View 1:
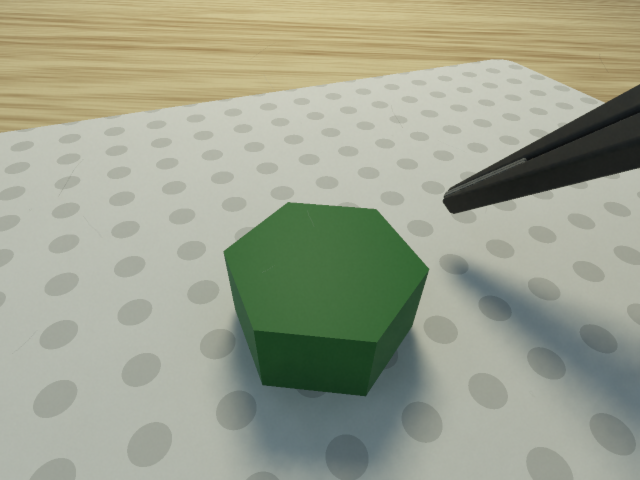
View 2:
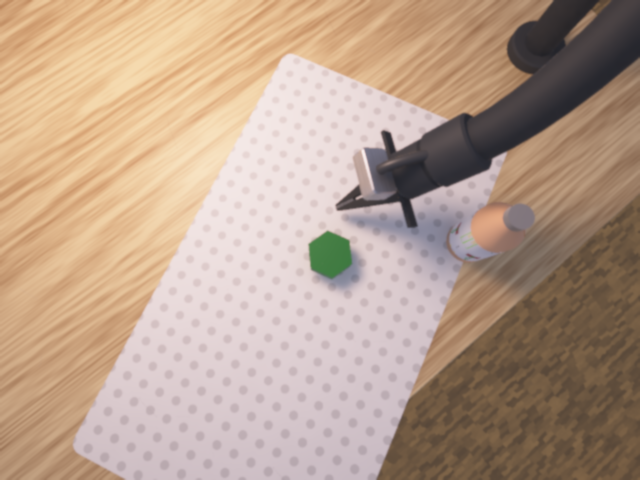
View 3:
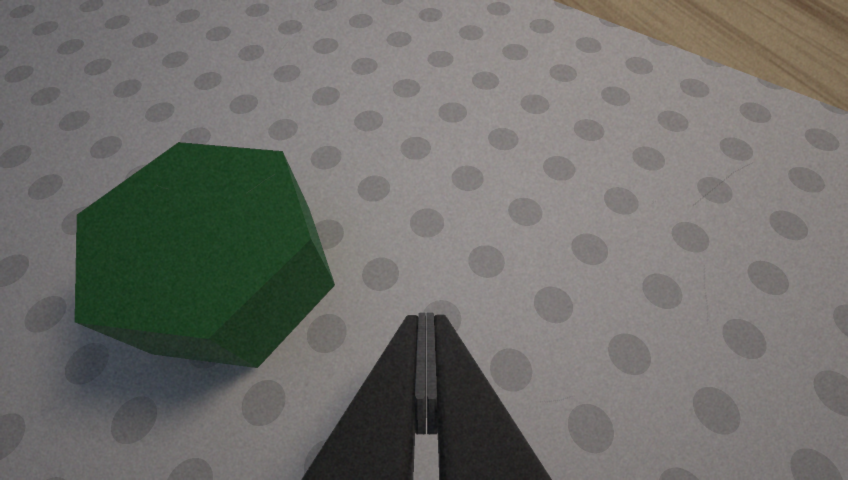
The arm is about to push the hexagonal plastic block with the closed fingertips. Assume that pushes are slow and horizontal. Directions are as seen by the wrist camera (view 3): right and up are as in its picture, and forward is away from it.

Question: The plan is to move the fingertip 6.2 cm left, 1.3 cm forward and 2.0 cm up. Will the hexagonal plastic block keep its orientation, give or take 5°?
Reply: Yes

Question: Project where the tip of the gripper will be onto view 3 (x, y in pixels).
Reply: [218, 251]
